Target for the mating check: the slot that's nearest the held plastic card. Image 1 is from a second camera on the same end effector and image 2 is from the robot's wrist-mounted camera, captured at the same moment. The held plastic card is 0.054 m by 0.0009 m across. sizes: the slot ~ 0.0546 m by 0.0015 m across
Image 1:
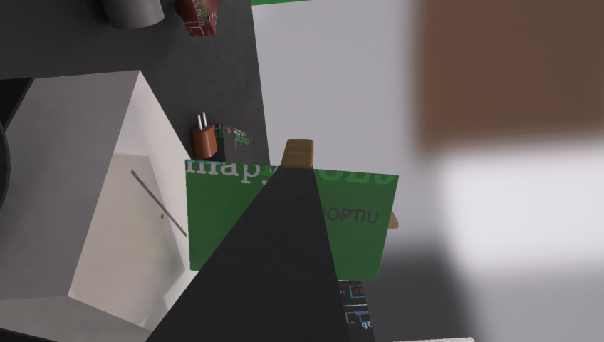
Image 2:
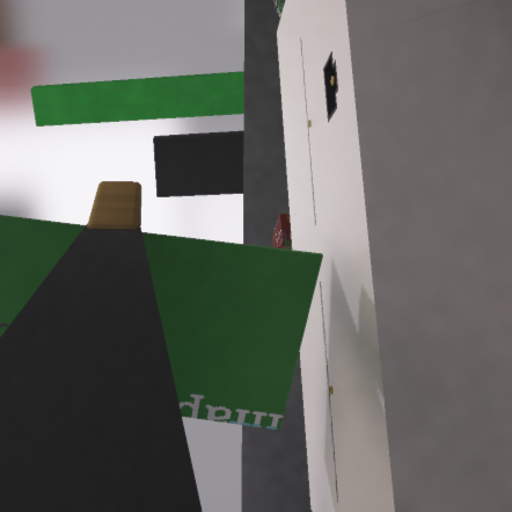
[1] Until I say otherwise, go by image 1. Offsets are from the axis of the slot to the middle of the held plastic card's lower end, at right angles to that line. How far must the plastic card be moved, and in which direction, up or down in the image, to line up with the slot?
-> 4.9 mm up
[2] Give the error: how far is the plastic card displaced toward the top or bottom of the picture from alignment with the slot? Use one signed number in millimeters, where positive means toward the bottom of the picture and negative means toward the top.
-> +4.9 mm
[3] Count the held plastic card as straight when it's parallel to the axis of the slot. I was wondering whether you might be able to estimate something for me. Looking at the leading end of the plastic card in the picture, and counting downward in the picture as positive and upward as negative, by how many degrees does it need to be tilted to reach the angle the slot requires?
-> +8°
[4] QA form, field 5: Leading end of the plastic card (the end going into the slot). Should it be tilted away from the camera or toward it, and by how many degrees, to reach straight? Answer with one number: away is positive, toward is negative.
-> 5°
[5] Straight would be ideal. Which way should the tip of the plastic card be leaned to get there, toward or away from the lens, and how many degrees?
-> Away from the lens, 5°
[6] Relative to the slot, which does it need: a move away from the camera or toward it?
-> toward
